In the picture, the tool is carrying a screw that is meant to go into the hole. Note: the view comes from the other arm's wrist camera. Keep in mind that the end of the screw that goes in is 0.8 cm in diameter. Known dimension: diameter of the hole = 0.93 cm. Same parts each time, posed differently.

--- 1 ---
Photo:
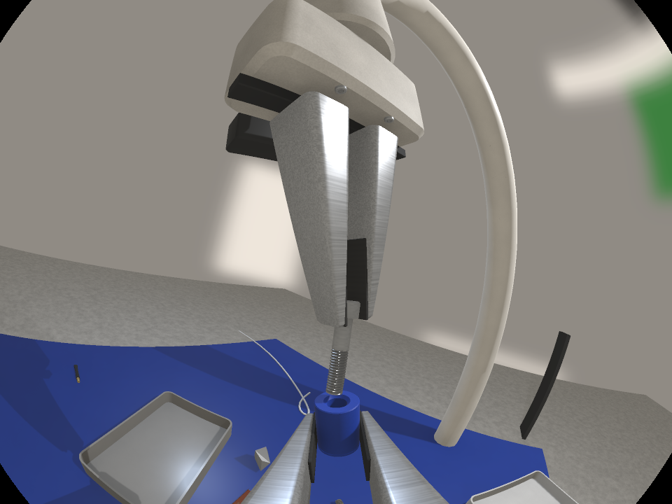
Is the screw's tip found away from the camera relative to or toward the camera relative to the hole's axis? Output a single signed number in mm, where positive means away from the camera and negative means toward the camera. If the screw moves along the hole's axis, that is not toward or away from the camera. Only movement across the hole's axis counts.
+2

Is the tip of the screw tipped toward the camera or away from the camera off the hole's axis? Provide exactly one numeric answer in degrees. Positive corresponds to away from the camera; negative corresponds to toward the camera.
-9
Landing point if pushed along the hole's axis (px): (334, 398)
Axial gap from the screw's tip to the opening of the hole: 3 mm

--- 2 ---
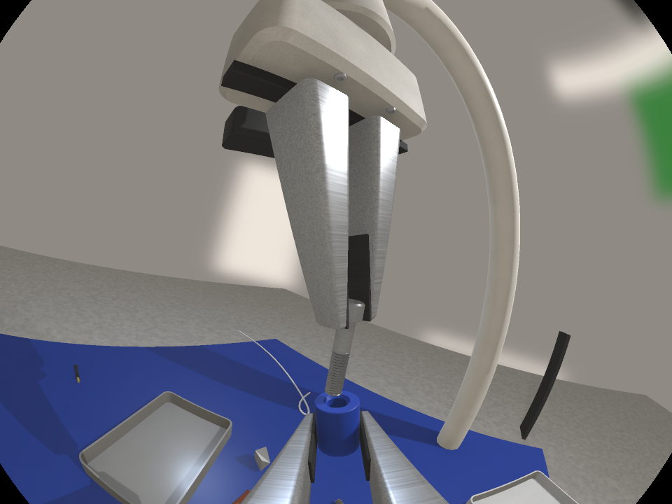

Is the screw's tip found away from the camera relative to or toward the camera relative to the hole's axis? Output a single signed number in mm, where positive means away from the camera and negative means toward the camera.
+1

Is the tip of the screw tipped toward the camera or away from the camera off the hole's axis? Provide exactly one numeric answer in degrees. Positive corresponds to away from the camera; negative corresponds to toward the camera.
+1
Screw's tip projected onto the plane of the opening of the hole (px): (333, 399)
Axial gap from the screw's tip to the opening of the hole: 4 mm

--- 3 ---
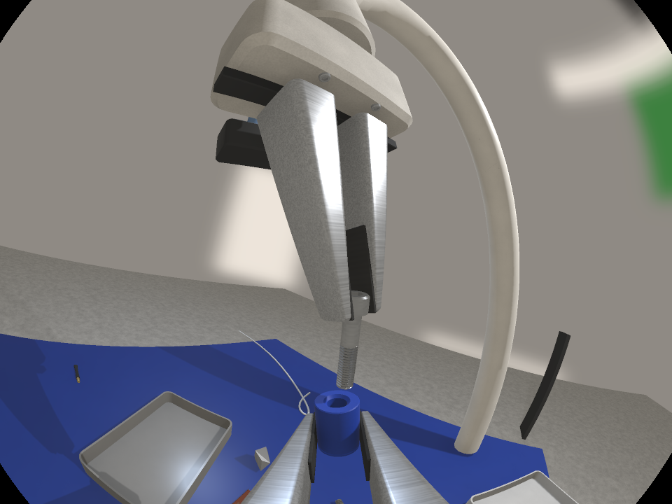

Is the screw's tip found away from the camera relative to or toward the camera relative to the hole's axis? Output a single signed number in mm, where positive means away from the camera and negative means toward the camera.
+2

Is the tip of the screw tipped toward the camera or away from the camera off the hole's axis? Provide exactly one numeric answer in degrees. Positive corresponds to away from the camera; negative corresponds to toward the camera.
+6
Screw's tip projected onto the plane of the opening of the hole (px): (344, 397)
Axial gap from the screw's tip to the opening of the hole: 7 mm

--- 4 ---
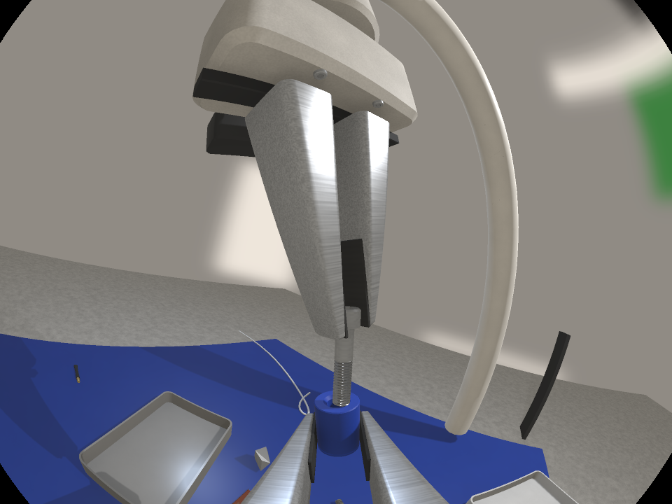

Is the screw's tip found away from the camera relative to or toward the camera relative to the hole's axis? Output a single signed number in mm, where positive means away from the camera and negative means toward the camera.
-3

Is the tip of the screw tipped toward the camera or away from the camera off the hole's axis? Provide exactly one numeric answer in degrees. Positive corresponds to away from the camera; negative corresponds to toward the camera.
-3
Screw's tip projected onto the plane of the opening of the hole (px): (341, 403)
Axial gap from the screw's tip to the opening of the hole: 1 mm

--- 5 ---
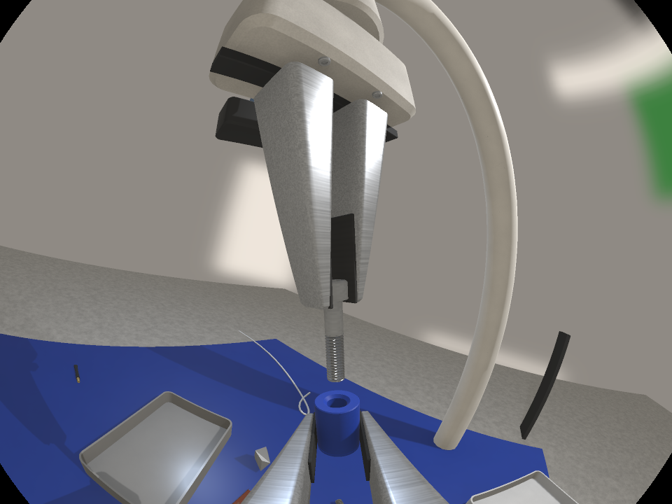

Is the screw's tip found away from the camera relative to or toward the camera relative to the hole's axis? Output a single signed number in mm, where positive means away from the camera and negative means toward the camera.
0

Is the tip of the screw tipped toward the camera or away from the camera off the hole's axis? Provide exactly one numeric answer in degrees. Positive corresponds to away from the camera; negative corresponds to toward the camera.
0
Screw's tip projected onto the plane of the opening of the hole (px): (336, 400)
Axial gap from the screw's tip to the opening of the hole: 12 mm

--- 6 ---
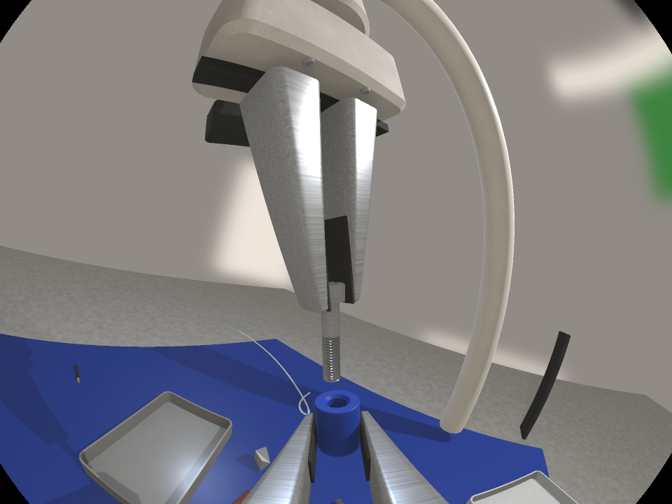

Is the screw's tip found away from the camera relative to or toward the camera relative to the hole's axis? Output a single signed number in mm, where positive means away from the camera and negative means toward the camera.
+2

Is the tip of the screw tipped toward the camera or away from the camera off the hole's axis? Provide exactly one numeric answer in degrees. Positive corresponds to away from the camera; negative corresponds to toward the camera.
0
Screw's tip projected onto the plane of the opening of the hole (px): (332, 398)
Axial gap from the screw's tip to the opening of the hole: 11 mm

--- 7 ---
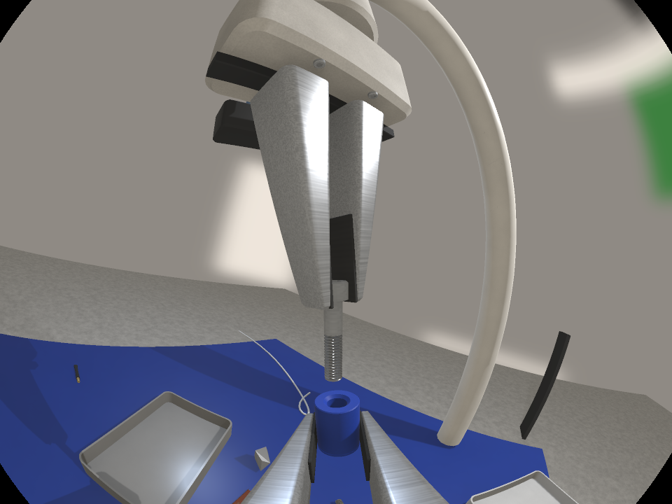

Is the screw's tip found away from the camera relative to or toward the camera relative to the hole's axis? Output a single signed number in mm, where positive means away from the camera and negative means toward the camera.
+1

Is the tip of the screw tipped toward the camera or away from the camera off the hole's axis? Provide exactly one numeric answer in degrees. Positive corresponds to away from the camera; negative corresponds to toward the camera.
0
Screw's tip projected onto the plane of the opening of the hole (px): (334, 399)
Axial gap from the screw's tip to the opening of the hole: 12 mm

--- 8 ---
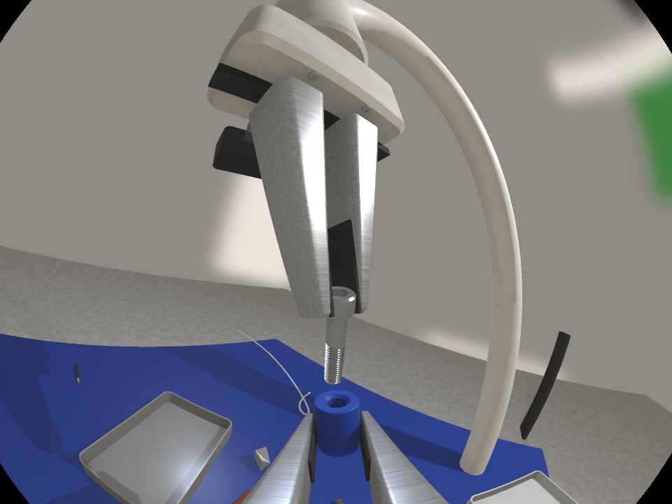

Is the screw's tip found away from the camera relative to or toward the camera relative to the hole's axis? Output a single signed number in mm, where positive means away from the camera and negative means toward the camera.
+2

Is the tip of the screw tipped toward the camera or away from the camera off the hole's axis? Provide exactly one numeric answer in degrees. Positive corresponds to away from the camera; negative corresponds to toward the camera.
+18
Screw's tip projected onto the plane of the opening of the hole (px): (333, 398)
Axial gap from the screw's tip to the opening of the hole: 11 mm
